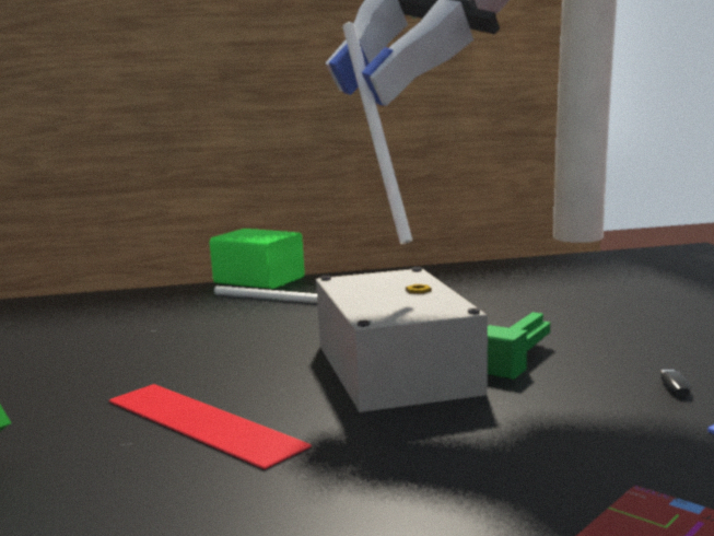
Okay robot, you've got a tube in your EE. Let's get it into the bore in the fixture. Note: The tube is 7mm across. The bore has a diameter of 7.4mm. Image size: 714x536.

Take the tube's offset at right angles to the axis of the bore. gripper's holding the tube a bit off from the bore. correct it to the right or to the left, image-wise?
to the right
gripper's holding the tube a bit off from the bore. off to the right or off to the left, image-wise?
to the left
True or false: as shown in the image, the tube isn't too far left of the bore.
False
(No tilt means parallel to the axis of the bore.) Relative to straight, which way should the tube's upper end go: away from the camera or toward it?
Its upper end should go toward the camera.
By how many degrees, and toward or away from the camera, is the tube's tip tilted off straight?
24.3 degrees, toward the camera.
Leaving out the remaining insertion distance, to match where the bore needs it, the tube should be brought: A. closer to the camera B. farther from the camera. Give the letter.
B
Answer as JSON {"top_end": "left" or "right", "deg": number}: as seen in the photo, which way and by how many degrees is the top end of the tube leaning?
{"top_end": "left", "deg": 13.3}
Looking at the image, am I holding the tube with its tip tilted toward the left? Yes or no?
No
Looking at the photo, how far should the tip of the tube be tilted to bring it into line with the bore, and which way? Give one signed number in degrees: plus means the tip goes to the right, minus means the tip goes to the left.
-13.3°
